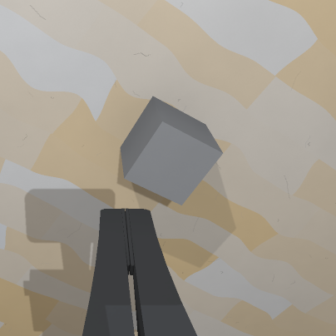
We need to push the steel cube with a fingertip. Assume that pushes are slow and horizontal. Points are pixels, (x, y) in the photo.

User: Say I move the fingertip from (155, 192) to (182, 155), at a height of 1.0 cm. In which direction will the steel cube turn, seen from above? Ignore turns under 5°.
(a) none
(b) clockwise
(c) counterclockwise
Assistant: c
